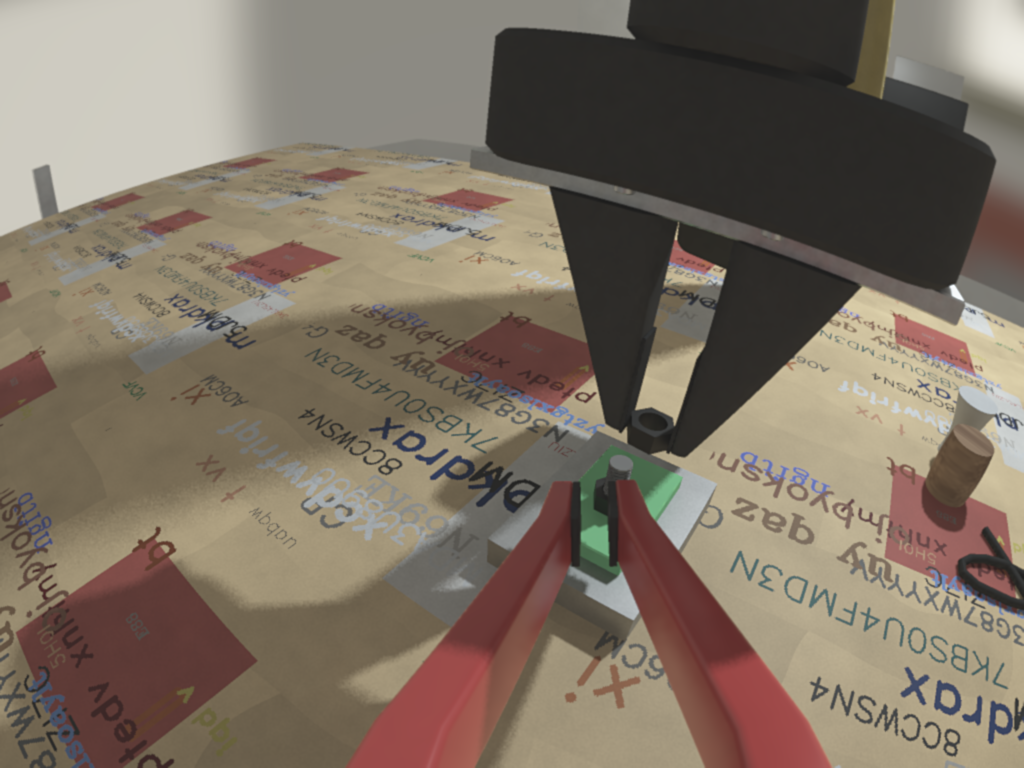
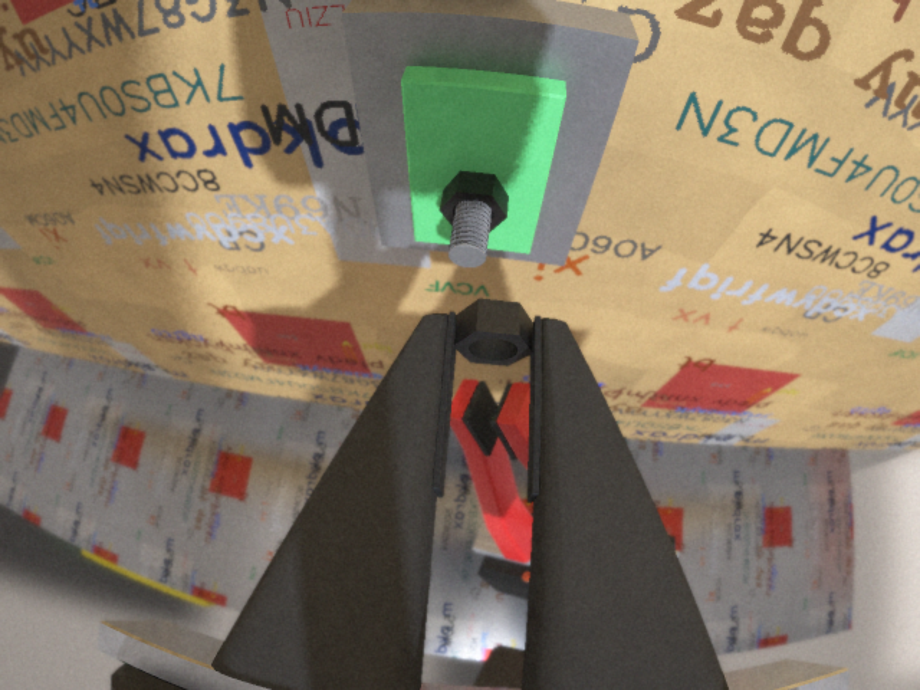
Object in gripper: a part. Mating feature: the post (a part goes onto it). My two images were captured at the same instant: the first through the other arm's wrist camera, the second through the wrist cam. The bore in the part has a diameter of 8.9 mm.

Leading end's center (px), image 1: x=647, y=439
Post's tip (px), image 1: x=621, y=462
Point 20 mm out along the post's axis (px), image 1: x=632, y=411
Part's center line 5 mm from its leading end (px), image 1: x=651, y=426
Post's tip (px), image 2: x=467, y=257
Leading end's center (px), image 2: x=494, y=317
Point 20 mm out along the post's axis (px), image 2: x=454, y=346
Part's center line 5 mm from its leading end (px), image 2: x=493, y=341
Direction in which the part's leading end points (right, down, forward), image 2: [0.07, -0.89, 0.46]
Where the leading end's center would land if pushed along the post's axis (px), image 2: x=500, y=262
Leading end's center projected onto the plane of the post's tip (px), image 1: x=639, y=471
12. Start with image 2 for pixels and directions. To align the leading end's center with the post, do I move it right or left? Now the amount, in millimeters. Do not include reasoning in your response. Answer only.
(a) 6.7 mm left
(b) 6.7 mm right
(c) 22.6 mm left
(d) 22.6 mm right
a
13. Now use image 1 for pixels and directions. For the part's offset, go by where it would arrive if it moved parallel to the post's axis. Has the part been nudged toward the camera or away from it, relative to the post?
Toward it
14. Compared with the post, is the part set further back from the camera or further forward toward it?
Further forward
